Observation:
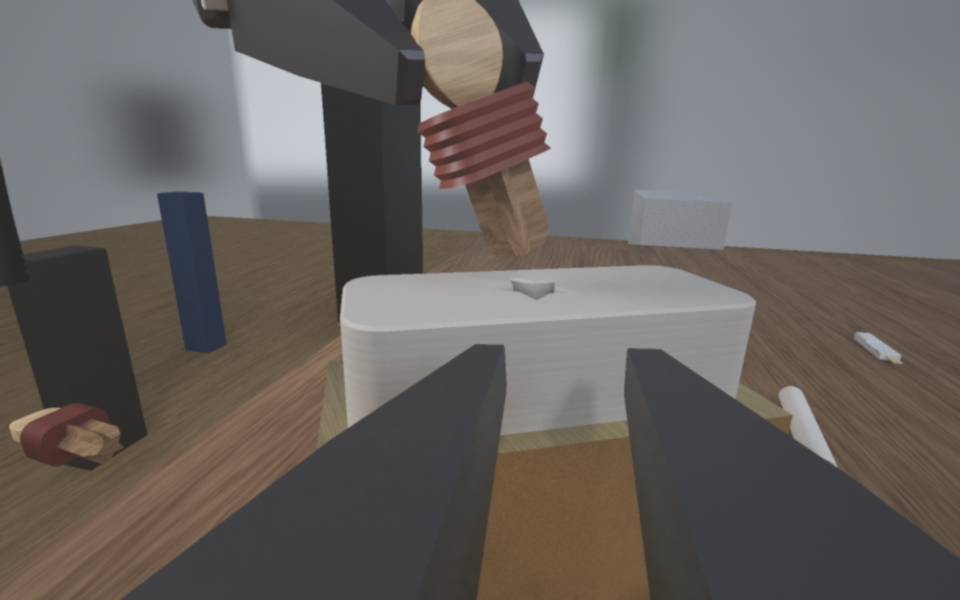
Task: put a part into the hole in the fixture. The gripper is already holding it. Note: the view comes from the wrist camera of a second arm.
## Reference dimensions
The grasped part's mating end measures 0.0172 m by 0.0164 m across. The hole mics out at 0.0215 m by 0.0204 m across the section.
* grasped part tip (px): (520, 250)
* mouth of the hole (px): (534, 287)
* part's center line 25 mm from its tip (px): (491, 159)
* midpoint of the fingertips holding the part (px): (475, 80)
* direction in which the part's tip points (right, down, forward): [0.33, 0.88, 0.34]
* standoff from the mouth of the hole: 10.9 mm
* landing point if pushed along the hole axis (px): (518, 288)
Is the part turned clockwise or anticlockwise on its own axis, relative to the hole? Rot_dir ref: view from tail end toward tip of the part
anticlockwise
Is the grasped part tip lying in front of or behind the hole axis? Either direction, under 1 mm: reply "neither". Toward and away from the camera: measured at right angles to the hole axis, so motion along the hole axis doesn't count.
in front
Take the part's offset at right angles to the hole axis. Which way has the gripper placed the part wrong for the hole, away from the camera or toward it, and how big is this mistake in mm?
Toward the camera, 2.8 mm.
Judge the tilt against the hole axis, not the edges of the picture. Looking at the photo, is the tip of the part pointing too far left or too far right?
It's pointing too far right.
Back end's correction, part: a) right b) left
a
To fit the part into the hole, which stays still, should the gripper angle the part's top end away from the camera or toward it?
Angle the top end 6 degrees away from the camera.
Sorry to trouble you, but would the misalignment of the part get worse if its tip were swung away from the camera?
Yes
